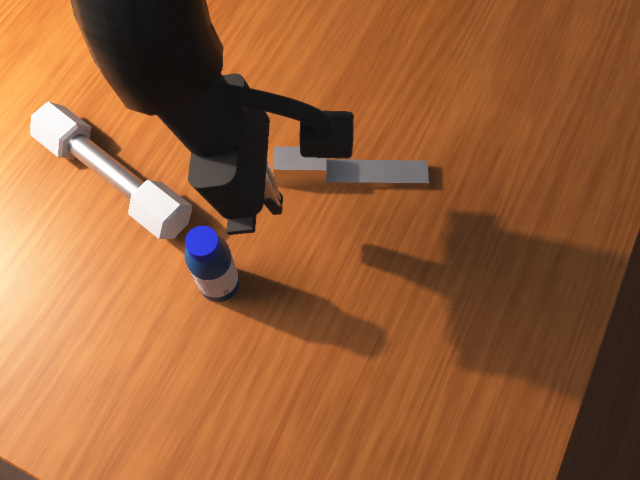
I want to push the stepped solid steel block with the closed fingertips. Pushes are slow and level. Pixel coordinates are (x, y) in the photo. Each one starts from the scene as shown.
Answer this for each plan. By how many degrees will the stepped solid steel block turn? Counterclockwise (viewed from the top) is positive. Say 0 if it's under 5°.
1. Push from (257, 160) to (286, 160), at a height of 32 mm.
0
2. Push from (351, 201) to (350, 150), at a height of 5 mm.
42
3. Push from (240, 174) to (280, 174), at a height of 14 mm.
0
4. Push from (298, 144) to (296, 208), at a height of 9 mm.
42
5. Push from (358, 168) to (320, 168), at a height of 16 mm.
0
